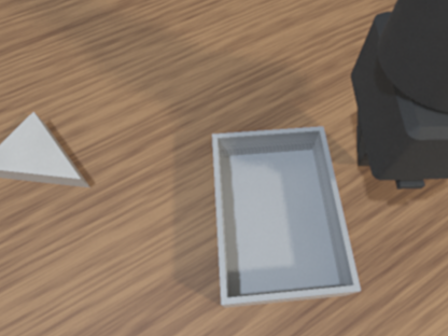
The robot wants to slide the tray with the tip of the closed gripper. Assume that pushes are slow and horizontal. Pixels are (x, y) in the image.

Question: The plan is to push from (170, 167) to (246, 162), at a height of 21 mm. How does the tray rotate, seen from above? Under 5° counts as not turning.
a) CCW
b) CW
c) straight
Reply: b
